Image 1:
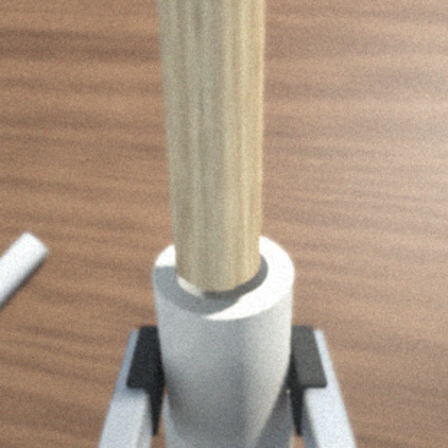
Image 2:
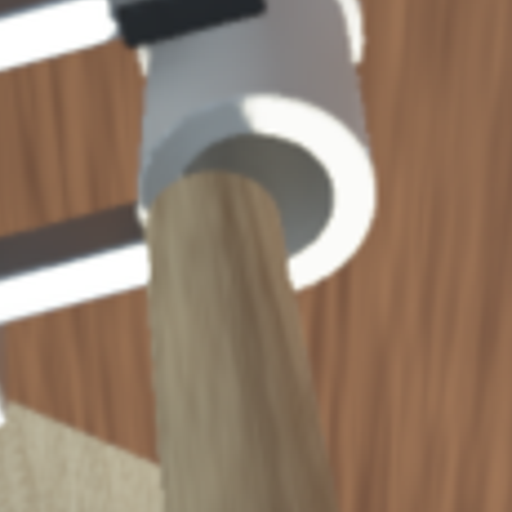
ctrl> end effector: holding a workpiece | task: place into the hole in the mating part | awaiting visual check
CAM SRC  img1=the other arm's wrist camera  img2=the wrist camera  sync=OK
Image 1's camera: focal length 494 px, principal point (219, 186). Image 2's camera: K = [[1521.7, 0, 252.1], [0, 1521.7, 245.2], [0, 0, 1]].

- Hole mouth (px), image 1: (222, 268)
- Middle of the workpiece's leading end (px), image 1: (217, 273)
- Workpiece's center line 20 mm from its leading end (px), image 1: (214, 160)
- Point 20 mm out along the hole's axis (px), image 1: (217, 166)
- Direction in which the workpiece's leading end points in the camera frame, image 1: [0.02, 0.91, 0.41]
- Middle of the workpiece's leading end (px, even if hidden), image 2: (210, 218)
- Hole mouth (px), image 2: (256, 201)
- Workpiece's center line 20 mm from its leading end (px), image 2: (227, 338)
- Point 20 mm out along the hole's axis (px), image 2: (260, 317)
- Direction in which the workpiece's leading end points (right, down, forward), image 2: [-0.10, -0.57, 0.82]
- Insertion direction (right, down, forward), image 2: [-0.02, -0.57, 0.82]
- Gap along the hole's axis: 3 mm
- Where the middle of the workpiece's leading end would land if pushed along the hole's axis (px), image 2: (210, 204)
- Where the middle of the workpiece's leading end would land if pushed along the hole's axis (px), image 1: (218, 285)
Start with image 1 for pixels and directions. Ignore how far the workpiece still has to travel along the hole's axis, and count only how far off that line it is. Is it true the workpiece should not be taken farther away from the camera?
No
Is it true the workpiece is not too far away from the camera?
Yes
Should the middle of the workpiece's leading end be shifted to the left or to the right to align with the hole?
Right
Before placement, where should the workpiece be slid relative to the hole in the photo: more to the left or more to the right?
It should be slid more to the right.
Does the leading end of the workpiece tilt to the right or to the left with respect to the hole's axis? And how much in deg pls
1.2 deg left
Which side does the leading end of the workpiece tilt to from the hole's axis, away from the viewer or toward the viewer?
Toward
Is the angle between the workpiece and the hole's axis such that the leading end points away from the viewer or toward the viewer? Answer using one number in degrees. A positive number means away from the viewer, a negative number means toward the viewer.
-4.3
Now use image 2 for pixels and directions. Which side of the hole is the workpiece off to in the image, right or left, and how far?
Left, 5 mm
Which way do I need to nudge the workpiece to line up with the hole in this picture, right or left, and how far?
Right, 5 mm
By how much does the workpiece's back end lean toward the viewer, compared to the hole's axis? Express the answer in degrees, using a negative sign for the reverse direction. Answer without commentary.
-0.1
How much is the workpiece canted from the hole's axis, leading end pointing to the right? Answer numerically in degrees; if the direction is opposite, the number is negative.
-4.5
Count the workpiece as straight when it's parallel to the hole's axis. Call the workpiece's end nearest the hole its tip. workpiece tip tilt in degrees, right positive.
-4.5
